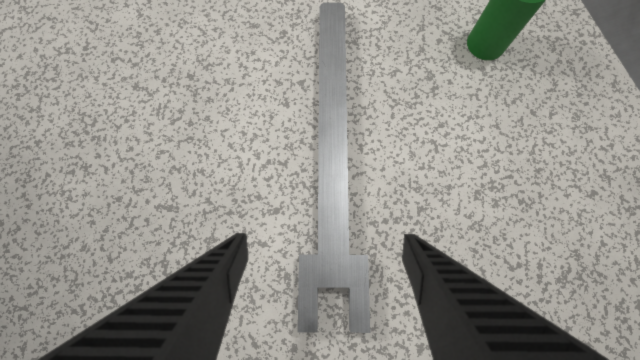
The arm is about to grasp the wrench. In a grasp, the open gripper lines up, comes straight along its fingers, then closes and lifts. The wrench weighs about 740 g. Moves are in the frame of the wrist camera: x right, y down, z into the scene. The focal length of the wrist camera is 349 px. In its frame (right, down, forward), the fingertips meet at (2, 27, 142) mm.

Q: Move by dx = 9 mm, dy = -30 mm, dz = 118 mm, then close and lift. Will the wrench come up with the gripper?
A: No
